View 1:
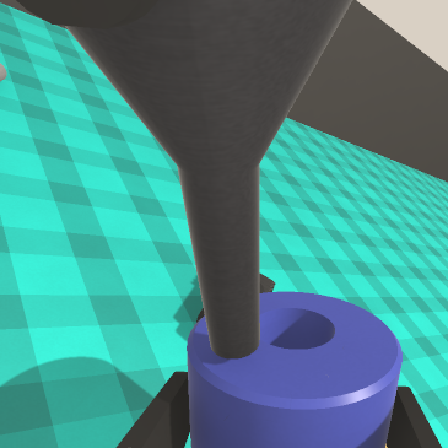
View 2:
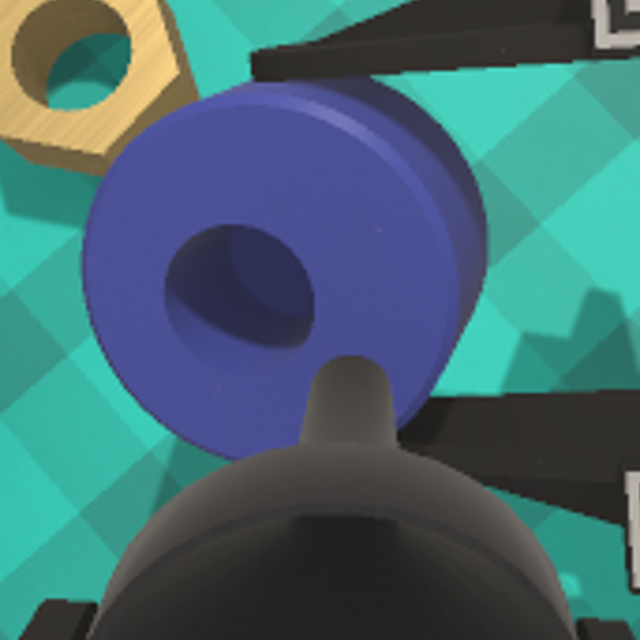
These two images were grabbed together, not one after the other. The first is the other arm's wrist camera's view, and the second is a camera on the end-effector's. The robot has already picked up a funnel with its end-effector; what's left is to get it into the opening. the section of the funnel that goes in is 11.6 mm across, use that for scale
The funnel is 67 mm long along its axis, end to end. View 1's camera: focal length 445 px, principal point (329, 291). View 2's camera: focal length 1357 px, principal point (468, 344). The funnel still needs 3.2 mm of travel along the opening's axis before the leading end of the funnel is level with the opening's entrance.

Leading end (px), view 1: (235, 341)
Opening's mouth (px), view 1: (294, 327)
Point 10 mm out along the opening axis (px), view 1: (297, 286)
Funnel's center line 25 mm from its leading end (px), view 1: (224, 225)
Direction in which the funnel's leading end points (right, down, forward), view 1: [-0.06, 0.80, 0.60]
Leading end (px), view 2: (351, 392)
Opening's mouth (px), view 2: (238, 300)
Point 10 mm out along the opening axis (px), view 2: (210, 325)
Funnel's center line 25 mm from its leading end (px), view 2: (346, 483)
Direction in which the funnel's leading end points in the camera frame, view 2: [-0.06, -0.32, 0.94]
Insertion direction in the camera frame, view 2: [0.15, -0.30, 0.94]
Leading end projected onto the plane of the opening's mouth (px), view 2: (357, 383)
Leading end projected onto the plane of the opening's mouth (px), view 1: (235, 355)

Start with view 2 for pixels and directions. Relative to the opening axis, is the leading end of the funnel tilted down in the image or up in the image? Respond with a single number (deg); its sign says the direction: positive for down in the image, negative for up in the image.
-1

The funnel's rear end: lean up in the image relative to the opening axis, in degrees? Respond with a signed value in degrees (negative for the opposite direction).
-1

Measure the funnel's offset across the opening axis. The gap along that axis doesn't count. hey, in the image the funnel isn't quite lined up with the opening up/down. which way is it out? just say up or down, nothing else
down

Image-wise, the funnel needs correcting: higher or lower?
Higher
